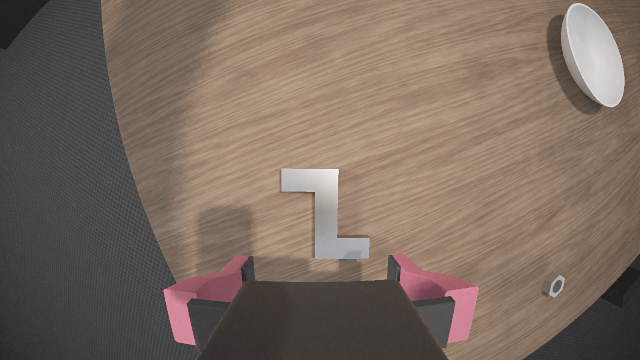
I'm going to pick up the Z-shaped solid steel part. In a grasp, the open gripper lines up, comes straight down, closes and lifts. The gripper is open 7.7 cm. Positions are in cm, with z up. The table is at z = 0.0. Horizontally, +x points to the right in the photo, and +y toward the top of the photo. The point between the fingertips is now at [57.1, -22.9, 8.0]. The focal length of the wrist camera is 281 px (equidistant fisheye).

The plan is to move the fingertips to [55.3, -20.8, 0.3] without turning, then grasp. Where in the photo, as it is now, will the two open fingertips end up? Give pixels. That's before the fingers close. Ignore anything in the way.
[253, 212] and [345, 211]

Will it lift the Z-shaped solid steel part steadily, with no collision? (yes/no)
yes
